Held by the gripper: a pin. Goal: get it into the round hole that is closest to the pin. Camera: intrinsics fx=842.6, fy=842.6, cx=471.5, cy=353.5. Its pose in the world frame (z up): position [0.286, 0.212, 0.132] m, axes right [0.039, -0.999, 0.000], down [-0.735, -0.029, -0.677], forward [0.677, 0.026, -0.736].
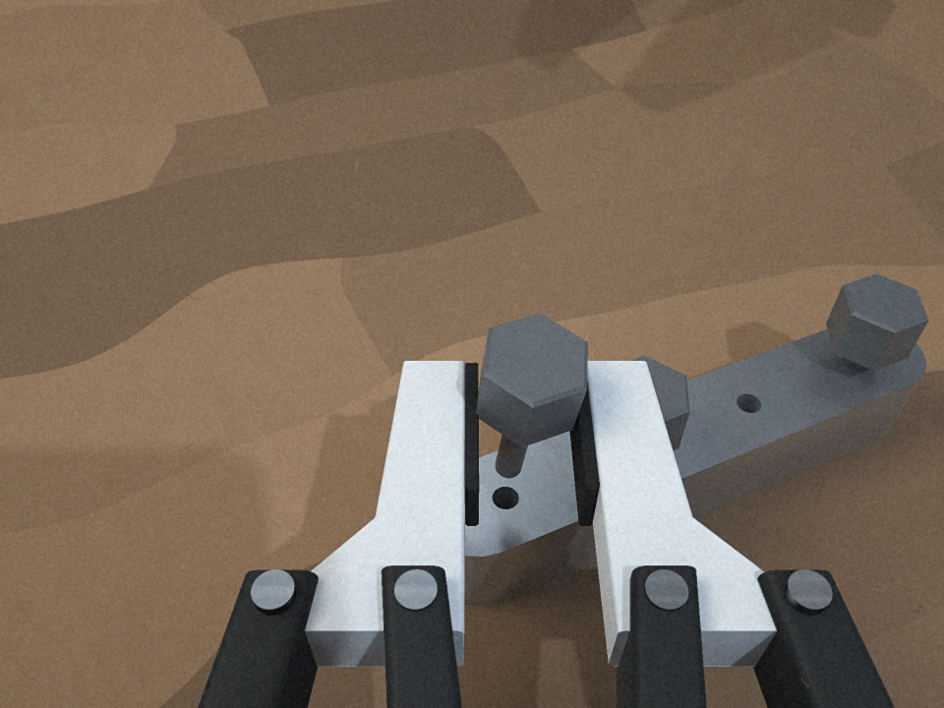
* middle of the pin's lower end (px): [508, 466]
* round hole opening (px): [505, 497]
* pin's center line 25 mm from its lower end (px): [533, 371]
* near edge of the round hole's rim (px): [504, 509]
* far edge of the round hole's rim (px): [506, 486]
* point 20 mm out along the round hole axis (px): [509, 420]
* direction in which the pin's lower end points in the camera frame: [-0.09, 0.59, 0.80]
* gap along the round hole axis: 10.7 mm
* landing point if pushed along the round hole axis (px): [506, 505]
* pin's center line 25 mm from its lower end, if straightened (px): [514, 353]
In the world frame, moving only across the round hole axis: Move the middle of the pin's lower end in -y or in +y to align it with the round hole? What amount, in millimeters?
+y, 0.1 mm
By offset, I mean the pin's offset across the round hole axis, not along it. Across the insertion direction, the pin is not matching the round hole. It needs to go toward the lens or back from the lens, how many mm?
Back from the lens, 1.4 mm.
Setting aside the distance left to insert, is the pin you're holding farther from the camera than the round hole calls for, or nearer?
Nearer
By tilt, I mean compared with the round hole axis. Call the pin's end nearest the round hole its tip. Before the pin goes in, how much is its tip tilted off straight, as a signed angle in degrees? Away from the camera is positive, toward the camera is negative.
+6°
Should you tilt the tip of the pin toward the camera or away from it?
toward
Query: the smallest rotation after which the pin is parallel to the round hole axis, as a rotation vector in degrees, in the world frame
[-6, 6, 0]
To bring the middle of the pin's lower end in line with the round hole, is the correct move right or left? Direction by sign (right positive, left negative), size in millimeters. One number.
-0.1
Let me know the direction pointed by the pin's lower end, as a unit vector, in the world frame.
[0.11, 0.10, -0.99]
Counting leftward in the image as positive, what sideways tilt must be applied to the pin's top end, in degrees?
6°
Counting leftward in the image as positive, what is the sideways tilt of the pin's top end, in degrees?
-6°
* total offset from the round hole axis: 1.4 mm
